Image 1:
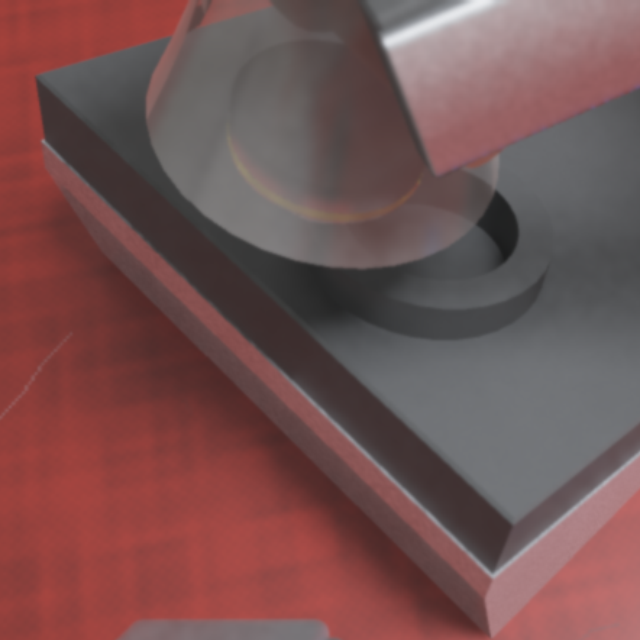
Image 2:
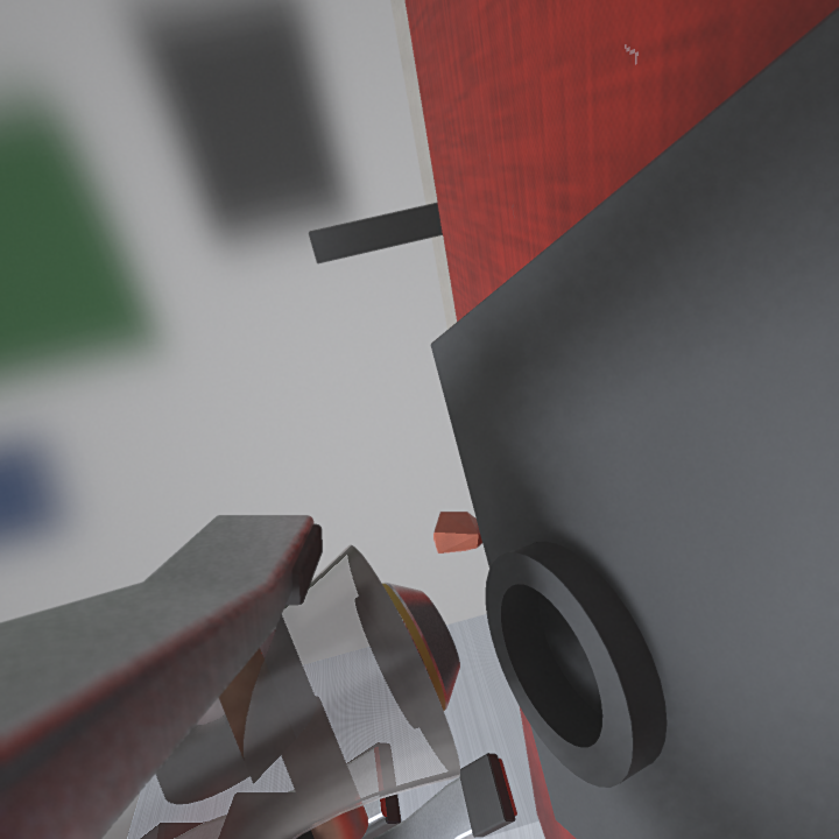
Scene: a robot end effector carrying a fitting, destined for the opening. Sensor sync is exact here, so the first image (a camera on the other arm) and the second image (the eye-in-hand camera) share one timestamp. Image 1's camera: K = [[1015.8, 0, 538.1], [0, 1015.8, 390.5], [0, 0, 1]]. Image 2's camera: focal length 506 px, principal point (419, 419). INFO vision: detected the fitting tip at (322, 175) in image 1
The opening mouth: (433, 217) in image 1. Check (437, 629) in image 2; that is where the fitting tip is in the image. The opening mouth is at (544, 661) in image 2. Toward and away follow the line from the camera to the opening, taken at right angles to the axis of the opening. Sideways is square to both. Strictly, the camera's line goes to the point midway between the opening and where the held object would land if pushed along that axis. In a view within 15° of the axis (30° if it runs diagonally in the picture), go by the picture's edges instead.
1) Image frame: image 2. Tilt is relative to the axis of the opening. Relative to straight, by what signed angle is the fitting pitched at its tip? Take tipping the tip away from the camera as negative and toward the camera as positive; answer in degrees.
+5.9°

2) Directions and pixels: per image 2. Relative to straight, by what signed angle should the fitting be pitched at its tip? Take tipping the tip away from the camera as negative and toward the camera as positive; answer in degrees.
-5.9°

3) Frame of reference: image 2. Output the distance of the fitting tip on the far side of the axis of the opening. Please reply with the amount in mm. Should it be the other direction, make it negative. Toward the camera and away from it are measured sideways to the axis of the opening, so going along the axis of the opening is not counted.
15.4

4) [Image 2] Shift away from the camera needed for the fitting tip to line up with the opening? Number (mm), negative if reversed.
-15.4

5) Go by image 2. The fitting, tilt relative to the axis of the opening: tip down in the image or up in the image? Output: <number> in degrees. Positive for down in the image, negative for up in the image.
-7.2

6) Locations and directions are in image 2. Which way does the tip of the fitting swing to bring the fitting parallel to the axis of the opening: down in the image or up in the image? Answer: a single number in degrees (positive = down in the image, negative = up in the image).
7.2

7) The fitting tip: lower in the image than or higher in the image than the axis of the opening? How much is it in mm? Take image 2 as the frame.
higher, 13.1 mm

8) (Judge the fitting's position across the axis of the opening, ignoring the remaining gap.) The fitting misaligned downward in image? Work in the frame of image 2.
No
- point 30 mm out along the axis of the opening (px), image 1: (466, 59)
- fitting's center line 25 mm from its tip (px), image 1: (349, 42)
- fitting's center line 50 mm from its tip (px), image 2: (197, 769)
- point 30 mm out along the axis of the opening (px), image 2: (397, 732)
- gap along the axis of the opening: 12.4 mm
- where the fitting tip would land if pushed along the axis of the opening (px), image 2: (486, 609)
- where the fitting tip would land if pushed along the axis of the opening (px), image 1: (315, 237)
